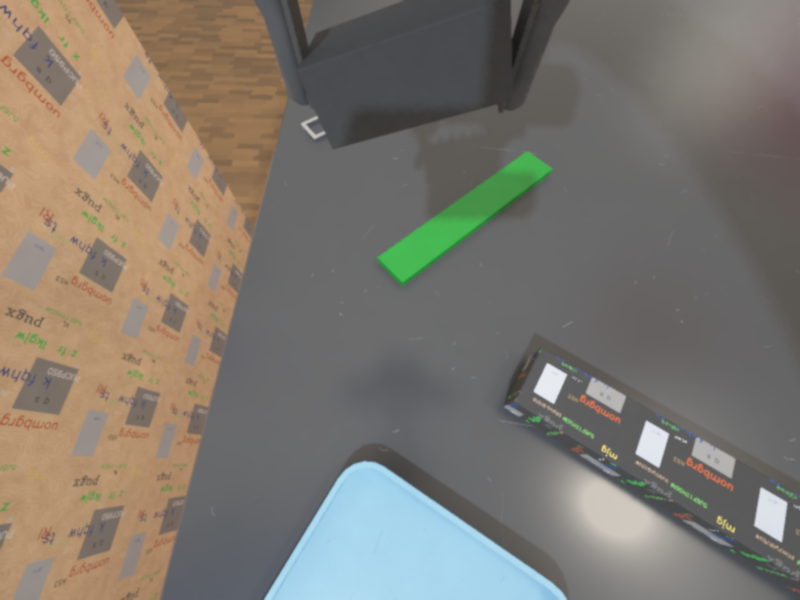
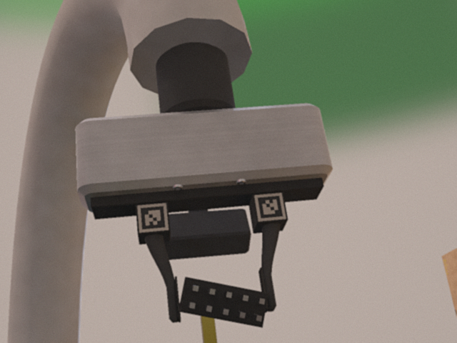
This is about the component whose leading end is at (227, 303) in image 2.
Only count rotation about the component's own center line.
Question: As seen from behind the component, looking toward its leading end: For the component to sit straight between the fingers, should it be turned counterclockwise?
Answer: no
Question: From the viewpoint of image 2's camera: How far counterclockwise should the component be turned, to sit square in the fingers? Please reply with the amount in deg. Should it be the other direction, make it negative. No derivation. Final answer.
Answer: 17
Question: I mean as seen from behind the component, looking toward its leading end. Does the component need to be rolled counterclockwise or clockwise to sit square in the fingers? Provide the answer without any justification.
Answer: clockwise
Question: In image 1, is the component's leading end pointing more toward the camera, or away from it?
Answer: away
